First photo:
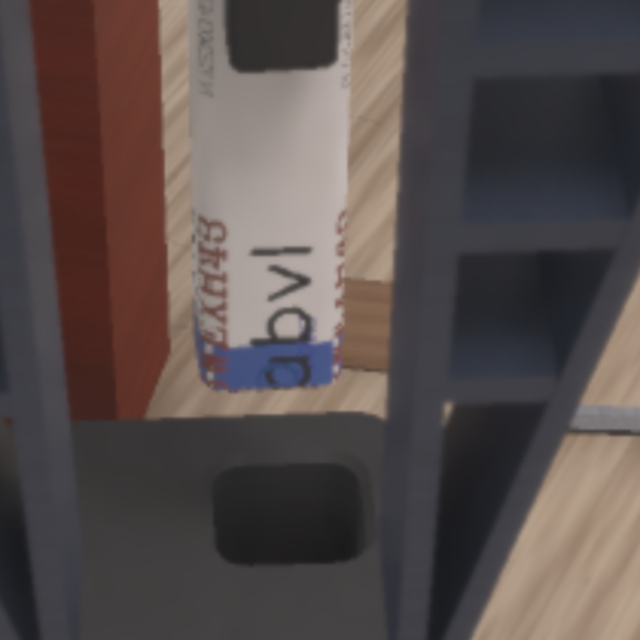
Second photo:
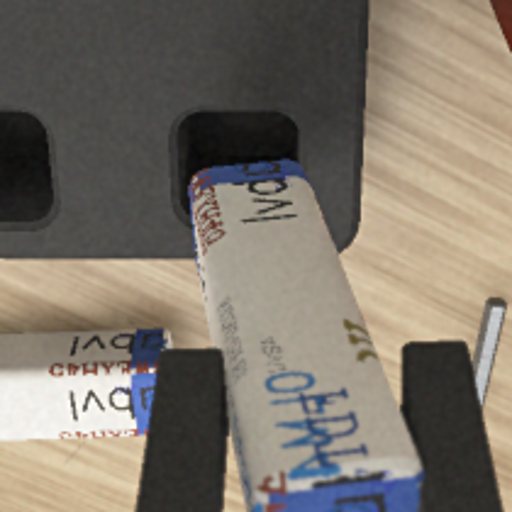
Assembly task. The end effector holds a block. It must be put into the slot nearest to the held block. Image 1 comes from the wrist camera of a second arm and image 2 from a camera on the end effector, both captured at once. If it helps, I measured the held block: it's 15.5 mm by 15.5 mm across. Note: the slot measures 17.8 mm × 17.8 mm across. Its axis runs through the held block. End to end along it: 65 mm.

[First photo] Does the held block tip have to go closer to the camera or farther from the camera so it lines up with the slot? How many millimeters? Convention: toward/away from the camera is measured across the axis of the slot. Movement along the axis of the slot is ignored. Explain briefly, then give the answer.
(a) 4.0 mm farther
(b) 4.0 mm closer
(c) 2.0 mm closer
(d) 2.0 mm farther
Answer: The first photo: tip at [266, 359], slot at [288, 506]
The second photo: tip at [249, 215], slot at [238, 171]
Let g be the gap along the axis, d the offset away from the first photo's camera, and s the offset to the right in the first photo
s ≈ -2.8 mm
In the first photo it looks 16.1 mm out along the axis: 0.75 g + 0.66 d = 16.1
In the second photo it looks 1.9 mm across the axis (right is positive): 1.0 d + 0.02 s = 1.9
Solving: g = 19.7 mm, d = 2.0 mm
=> c
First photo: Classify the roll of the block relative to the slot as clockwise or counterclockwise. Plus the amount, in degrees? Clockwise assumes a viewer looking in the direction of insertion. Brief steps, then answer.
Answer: Across its tip, its midline runs from [204, 362] to [328, 355]
Matched to the slot, that would run from [204, 361] to [328, 357]
So it's rolled about 2° counterclockwise
=> 2° counterclockwise
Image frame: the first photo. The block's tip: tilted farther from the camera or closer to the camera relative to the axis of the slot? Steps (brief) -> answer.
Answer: Tip at [266, 359]
20 mm back along its center line: [267, 187]
If it were straight, that would be at [267, 202]
The difference has a component of 17.3 px farther from the camera
At about 5.56 px/mm, that's 17.3 / 5.56 = 3.1 mm
Its tail end leans asin(3.1 / 20) = 9° that way, so its tip points closer to the camera
=> Closer
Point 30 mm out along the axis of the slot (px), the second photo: [230, 270]
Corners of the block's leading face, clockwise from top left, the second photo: [193, 172], [299, 161], [302, 255], [201, 266]
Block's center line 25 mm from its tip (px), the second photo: [277, 310]
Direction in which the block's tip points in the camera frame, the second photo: [-0.13, -0.55, 0.82]
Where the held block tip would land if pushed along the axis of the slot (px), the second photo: [252, 154]
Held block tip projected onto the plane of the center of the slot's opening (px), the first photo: [264, 494]
